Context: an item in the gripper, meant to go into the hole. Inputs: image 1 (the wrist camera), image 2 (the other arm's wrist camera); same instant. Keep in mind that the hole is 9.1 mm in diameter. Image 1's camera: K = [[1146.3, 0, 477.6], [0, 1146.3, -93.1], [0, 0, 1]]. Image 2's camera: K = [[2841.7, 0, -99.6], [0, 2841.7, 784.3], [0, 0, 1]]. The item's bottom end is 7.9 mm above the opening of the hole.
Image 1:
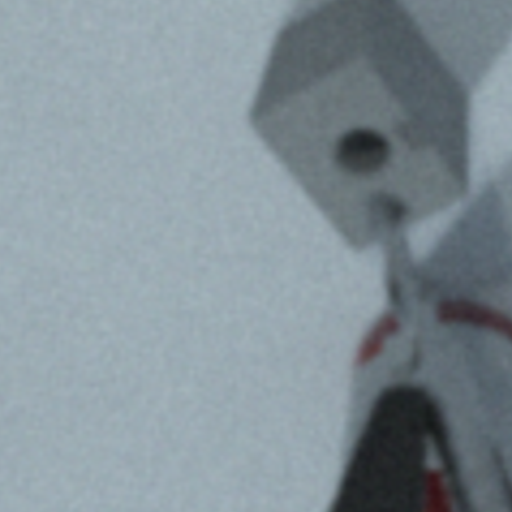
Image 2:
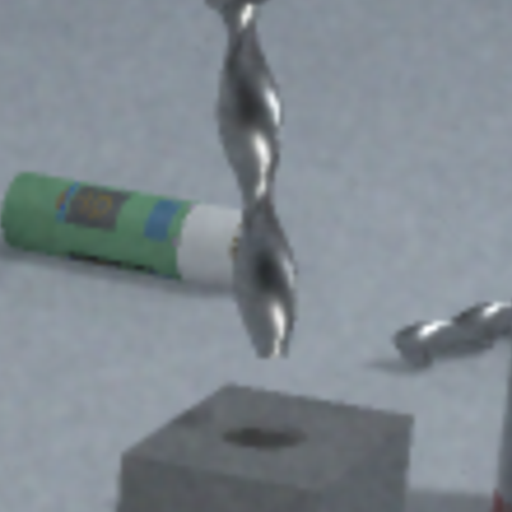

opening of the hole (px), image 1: [363, 154]
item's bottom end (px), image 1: [382, 200]
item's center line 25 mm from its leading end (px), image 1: [416, 300]
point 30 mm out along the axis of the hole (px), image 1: [344, 272]
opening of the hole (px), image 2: [259, 433]
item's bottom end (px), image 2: [272, 355]
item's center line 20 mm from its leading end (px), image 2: [255, 181]
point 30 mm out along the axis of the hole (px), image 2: [282, 176]
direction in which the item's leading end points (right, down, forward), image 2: [0.12, 0.97, 0.20]
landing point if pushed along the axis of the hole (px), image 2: [266, 420]
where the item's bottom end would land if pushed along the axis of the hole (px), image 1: [386, 172]
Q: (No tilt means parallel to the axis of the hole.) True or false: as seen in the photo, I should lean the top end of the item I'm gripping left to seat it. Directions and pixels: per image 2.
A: False
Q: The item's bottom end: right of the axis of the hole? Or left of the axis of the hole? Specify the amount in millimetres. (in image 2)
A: 0.6 mm right
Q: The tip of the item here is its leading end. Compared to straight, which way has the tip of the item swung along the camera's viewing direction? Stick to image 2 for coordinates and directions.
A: Toward the camera
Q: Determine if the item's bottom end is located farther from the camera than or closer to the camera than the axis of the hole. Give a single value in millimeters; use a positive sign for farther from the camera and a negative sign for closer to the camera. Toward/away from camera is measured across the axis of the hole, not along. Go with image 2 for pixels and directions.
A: 5.3
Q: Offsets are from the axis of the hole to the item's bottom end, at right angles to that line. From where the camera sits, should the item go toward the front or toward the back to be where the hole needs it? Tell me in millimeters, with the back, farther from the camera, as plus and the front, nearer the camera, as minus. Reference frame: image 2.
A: -5.3 mm
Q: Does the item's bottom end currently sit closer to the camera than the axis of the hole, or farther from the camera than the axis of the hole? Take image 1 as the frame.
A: farther
